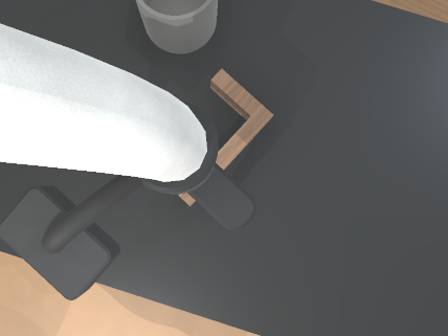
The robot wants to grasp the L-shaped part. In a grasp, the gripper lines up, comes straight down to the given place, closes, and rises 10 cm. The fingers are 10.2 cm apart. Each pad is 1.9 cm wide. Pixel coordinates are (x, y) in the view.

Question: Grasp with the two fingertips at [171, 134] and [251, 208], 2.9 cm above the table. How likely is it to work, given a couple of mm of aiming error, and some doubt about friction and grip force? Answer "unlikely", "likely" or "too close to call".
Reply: too close to call
